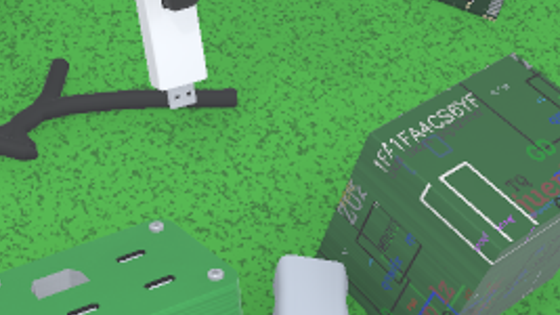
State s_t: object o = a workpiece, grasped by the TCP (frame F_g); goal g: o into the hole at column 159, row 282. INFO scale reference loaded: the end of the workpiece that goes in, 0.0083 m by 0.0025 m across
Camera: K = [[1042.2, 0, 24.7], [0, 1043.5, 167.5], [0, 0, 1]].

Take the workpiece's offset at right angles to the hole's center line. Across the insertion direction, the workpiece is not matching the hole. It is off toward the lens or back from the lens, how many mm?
Back from the lens, 55.5 mm.
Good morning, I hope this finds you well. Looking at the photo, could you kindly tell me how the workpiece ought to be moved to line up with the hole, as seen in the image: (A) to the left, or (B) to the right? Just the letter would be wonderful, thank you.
A
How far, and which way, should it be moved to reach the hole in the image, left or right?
12.2 mm left
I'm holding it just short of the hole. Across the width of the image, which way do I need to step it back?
To the left.
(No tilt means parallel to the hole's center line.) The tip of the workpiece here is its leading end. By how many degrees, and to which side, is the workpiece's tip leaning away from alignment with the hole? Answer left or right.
3 degrees, right
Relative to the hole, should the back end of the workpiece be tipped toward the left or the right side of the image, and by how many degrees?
Toward the right side, 3 degrees
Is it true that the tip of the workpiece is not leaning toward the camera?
No
